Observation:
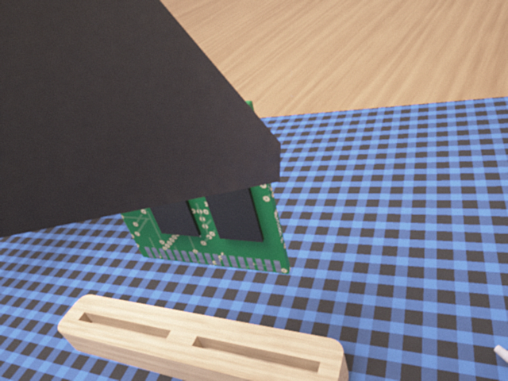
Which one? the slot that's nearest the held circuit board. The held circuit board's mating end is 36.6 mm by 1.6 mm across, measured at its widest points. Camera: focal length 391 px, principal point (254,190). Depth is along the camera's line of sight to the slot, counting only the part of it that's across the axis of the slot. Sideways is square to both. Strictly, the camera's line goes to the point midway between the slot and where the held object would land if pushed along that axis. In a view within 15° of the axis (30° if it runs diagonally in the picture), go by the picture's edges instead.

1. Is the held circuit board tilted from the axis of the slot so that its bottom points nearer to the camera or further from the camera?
Further

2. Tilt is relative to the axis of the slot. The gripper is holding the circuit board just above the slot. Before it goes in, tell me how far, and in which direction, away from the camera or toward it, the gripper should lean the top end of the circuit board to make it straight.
2 degrees, away from the camera

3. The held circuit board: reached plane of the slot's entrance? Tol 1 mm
No
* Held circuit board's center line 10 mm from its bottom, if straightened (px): (196,230)
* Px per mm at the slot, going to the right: 3.7
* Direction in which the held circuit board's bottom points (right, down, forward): [0.21, 0.79, 0.57]
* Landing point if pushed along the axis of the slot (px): (254,354)

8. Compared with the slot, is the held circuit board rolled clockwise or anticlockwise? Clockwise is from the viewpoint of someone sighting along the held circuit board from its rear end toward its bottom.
Anticlockwise

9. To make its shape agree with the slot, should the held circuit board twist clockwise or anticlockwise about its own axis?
Clockwise
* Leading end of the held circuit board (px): (211,263)
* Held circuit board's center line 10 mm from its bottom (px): (199,230)

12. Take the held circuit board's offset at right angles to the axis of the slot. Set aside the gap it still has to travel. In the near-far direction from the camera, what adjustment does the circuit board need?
Move it farther from the camera.

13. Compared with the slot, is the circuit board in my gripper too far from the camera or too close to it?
It's too close to the camera.
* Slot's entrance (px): (251,353)
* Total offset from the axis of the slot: 1 mm
